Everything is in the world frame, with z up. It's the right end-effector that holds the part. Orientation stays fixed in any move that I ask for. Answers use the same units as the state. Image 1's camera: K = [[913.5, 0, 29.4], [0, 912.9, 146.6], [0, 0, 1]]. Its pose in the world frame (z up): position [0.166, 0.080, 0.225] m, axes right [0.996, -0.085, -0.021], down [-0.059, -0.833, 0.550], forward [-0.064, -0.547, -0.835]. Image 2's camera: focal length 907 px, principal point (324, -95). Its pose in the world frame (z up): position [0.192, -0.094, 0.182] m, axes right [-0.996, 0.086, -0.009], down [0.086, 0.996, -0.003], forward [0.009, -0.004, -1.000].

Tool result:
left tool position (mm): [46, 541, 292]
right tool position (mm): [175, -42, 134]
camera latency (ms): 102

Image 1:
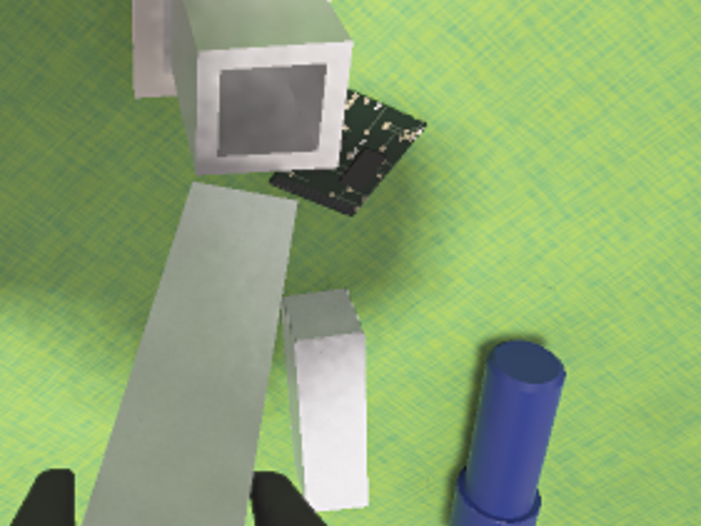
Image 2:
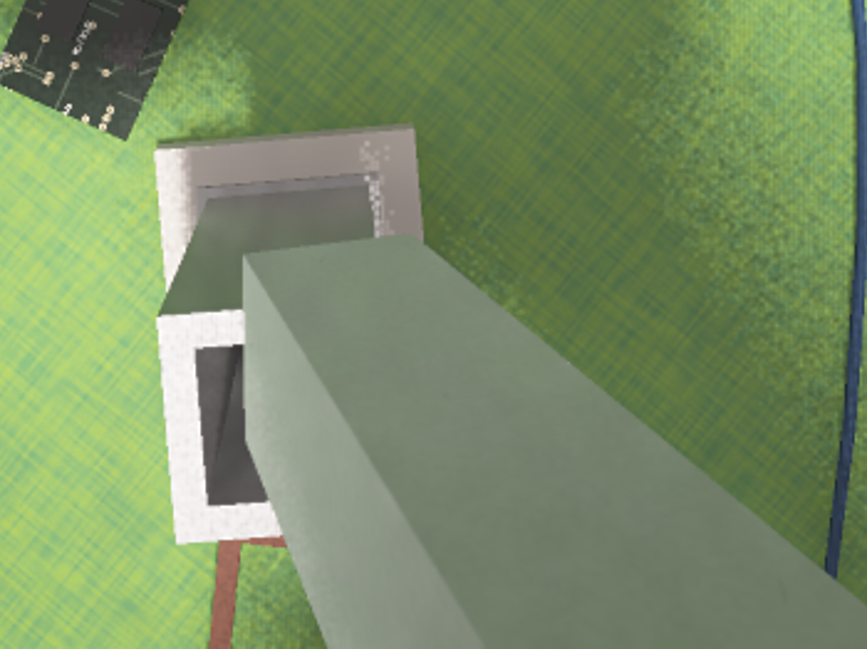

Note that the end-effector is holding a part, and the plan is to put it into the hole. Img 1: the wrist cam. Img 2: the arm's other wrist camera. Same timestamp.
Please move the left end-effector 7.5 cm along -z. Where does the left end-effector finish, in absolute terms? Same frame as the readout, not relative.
[46, 541, 217]
